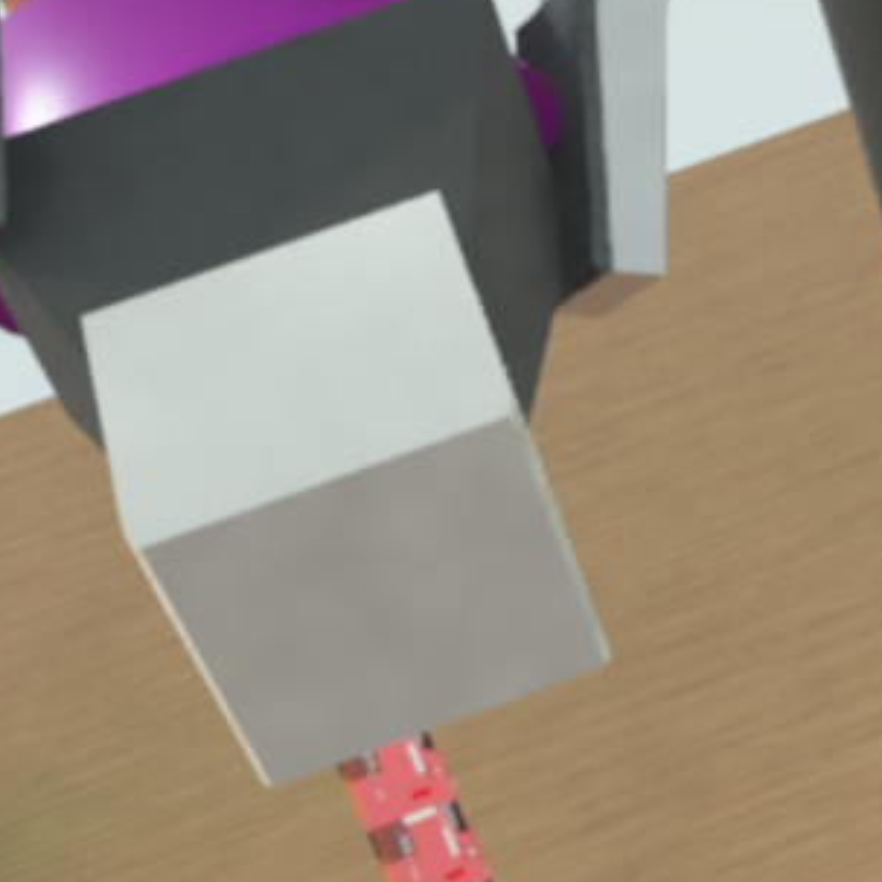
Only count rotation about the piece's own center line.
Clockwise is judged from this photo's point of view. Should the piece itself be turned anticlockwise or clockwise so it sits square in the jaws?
clockwise
